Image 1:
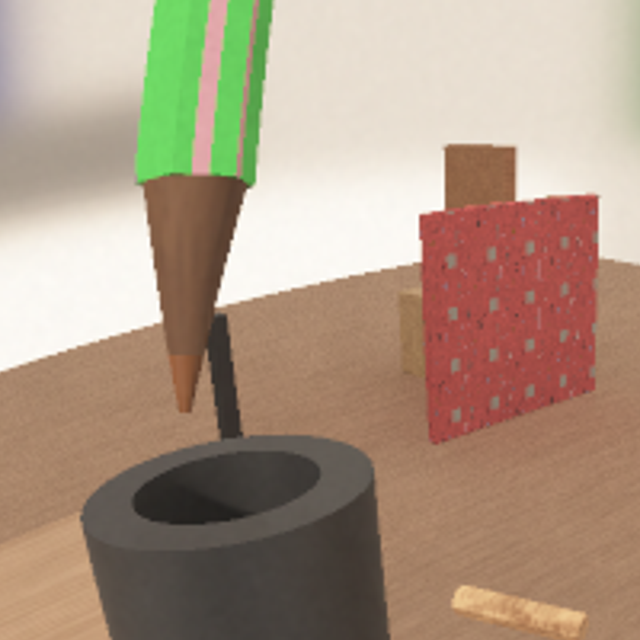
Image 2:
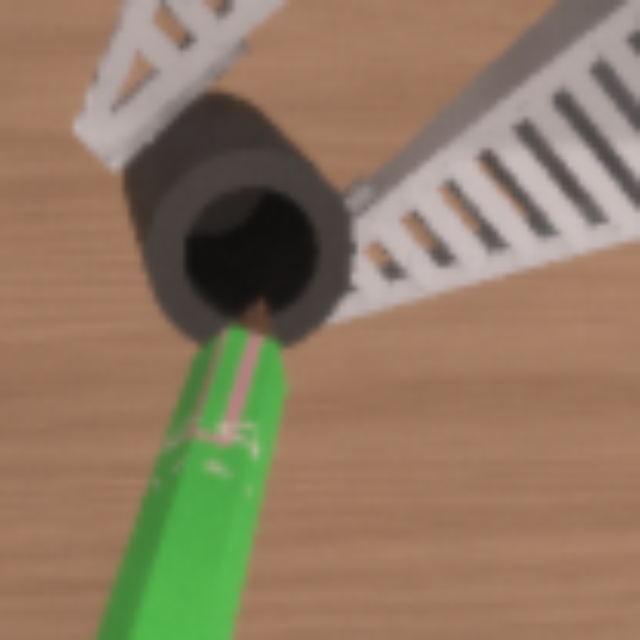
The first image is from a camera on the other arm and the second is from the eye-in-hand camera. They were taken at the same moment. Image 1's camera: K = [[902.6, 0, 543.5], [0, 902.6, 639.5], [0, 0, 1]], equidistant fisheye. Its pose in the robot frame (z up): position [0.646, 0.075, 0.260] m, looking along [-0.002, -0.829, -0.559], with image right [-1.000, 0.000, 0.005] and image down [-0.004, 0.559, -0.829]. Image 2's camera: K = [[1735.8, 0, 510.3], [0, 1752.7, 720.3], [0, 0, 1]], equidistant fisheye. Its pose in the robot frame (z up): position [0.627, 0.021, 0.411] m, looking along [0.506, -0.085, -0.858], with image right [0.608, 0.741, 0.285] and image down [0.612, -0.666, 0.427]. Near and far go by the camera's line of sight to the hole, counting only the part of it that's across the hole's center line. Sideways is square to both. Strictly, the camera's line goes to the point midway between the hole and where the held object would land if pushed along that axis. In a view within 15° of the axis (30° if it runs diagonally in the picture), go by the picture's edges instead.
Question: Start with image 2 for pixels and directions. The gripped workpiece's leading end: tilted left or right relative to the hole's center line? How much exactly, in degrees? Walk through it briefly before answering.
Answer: Leading end at (260,305)
50 mm back along its center line: (191,543)
If it were straight, that would be at (345,467)
The difference has a component of 156.4 px left
At about 13.28 px/mm, that's 156.4 / 13.28 = 11.8 mm
Its back end leans asin(11.8 / 50) = 14° that way, so its leading end points right
Final answer: Right, 14°
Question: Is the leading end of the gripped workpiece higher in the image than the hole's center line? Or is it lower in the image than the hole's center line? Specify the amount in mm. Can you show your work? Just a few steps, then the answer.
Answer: Leading end at (260,305), hole at (251,254)
Gap along the axis ≈ 4.8 mm
Pushed straight in, it lands at (254,294)
Its miss has a component of 40.2 px down in the image
Scale that way ≈ 9.45 px/mm
Offset = 40.2 / 9.45 = 4.3 mm
Final answer: Lower, 4.3 mm
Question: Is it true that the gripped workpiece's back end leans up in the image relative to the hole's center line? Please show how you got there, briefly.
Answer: Leading end at (260,305)
50 mm back along its center line: (191,543)
If it were straight, that would be at (345,467)
The difference has a component of 67.4 px down in the image
At about 12.59 px/mm, that's 67.4 / 12.59 = 5.4 mm
Its back end leans asin(5.4 / 50) = 6° that way, so its leading end points up in the image
Final answer: No
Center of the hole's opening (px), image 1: (225,484)
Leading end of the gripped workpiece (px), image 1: (185,412)
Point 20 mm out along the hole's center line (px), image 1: (192,206)
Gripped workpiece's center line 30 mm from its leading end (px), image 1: (211,23)
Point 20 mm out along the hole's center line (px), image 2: (277,299)
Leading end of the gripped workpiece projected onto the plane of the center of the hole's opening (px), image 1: (194,473)
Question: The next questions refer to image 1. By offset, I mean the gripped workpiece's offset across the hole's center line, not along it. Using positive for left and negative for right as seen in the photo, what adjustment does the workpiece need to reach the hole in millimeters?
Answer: -2.2 mm
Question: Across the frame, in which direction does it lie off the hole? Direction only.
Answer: left
